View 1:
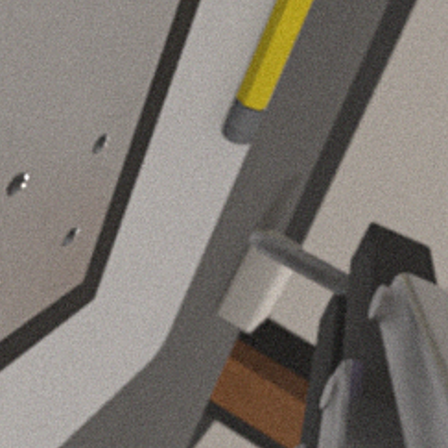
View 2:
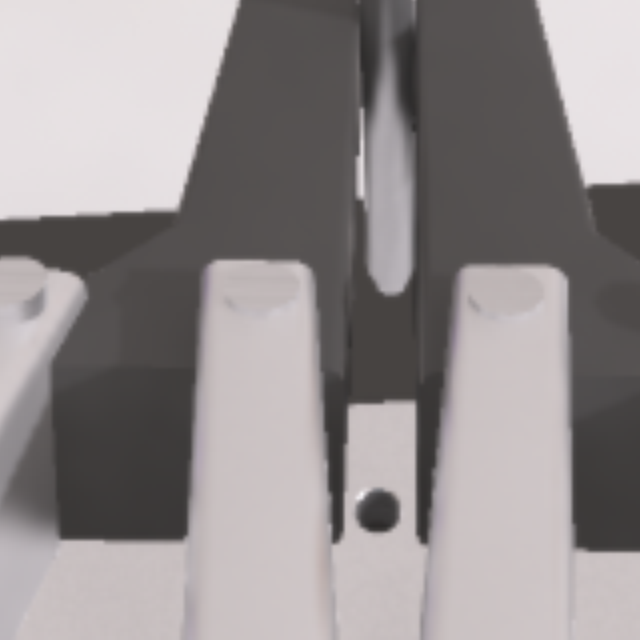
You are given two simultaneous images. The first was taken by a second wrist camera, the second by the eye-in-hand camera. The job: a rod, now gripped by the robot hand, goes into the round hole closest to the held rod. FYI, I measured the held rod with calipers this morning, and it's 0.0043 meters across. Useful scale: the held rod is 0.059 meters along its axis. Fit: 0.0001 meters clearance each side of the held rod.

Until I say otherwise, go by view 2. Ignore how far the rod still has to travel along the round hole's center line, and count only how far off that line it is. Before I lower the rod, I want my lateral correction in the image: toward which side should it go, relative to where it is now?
The left.

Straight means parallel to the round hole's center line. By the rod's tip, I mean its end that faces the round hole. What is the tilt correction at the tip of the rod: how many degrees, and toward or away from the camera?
2° away from the camera

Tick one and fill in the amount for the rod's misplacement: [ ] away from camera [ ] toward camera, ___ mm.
Away from camera, 1.0 mm

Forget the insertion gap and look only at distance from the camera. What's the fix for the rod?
Move it toward the camera.
